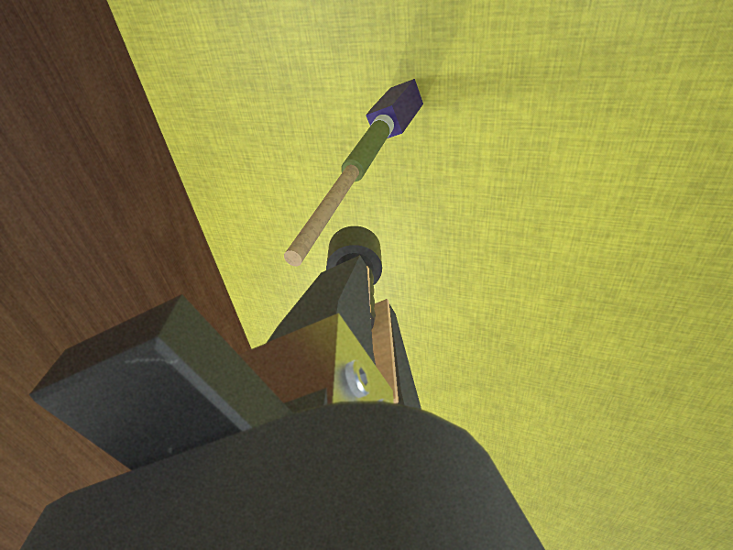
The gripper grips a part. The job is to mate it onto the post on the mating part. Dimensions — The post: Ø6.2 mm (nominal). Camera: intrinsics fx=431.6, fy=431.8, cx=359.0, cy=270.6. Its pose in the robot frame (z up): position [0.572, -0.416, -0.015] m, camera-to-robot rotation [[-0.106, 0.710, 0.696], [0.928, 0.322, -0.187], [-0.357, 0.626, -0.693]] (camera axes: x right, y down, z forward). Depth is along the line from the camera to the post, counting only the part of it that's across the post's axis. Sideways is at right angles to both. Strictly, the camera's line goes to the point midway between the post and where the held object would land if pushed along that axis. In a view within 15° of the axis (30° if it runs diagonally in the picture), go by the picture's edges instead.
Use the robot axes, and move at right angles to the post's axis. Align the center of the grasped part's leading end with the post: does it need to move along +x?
Yes
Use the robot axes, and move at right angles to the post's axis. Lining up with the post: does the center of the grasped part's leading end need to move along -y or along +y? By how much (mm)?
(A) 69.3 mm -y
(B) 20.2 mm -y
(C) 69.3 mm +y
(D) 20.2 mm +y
B
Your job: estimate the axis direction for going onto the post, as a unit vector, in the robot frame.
[0.04, -0.06, -1.00]
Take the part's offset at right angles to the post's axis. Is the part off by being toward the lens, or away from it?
Toward the lens, 20.1 mm.
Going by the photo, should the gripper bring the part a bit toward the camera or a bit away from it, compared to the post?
A bit away from the camera, 20.1 mm.
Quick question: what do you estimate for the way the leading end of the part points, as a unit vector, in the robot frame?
[0.19, -0.33, -0.92]
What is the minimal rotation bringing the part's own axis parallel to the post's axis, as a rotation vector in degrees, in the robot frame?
[16, 9, 0]
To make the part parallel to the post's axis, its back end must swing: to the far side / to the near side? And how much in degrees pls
Far side, 14°
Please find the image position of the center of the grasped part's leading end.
(354, 248)
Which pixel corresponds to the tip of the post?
(292, 258)
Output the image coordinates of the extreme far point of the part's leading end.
(343, 268)
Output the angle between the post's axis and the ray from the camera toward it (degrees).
46°
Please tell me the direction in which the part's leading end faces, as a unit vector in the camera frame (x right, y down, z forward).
[0.00, -0.55, 0.83]
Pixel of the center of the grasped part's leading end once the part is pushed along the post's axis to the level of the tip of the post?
(358, 241)
